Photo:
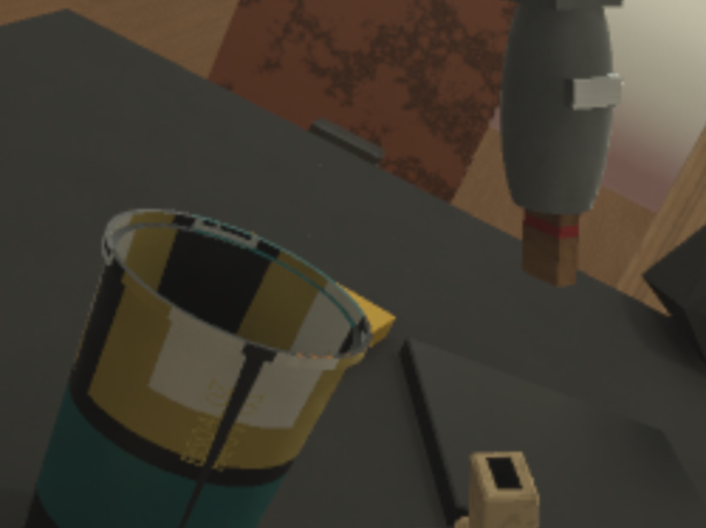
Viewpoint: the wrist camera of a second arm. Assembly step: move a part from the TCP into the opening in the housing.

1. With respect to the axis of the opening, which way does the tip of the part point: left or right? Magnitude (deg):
Right, 1°

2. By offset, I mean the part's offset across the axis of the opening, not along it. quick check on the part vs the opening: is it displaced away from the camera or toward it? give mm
away from the camera, 5.3 mm

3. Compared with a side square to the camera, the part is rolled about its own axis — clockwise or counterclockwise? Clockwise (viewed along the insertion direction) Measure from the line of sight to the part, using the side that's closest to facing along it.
Counterclockwise

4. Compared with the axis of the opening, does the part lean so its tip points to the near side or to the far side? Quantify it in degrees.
Near side, 5°

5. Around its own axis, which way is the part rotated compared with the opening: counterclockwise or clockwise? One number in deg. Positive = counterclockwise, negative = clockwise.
22
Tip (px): [548, 277]
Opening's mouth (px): [504, 473]
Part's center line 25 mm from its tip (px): [559, 25]
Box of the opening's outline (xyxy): [485, 456, 523, 490]
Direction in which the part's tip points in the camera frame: [-0.02, 0.92, 0.39]
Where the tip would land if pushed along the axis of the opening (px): [537, 451]
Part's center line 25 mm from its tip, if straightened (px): [563, 29]
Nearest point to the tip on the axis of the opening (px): [512, 295]
